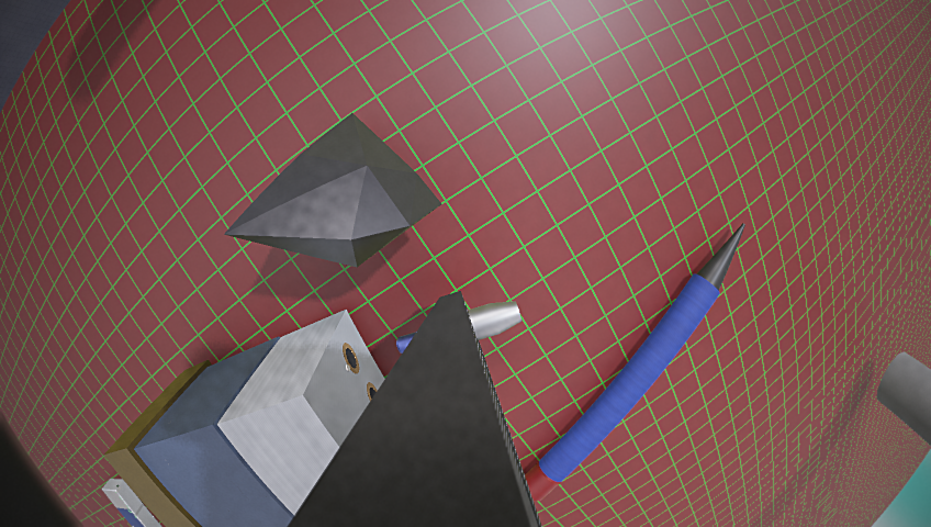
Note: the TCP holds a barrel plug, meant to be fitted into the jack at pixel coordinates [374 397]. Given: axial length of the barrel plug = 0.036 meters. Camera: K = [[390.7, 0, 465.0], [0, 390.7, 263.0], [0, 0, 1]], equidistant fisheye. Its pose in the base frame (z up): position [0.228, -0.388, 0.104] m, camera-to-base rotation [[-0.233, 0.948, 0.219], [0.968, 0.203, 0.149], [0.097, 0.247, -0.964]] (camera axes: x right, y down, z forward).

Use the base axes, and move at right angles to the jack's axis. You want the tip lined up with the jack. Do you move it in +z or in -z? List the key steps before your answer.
Move down in the image ≈ 11.5 mm, along [0.73, 0.53, 0.44]
Move away from the camera ≈ 0.9 mm, along [0.35, 0.26, -0.90]
z: 11.5 × 0.44 + 0.9 × -0.9 = 4.2 mm
=> +z
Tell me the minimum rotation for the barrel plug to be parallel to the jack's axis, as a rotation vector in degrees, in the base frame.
[-5, -4, 4]
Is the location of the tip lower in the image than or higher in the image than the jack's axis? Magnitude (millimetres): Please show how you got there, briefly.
Tip at [399, 346], jack at [374, 397]
Gap along the axis ≈ 13.4 mm
Pushed straight in, it lands at [359, 362]
Its miss has a component of 38.1 px up in the image
Scale that way ≈ 3.32 px/mm
Offset = 38.1 / 3.32 = 11.5 mm
=> Higher, 11.5 mm
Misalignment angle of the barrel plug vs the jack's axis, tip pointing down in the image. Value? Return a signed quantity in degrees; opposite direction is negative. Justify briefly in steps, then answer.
Tip at [399, 346]
30 mm back along its center line: [497, 317]
If it were straight, that would be at [493, 307]
The difference has a component of 11.2 px down in the image
At about 3.51 px/mm, that's 11.2 / 3.51 = 3.2 mm
Its tail end leans asin(3.2 / 30) = 6° that way, so its tip points up in the image
=> -6
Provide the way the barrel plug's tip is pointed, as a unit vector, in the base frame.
[0.53, -0.84, -0.10]
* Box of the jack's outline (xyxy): [369, 387, 379, 406]
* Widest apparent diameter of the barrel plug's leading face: 13 px
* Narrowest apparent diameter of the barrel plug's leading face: 4 px
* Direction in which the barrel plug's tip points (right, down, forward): [-0.95, 0.30, 0.09]
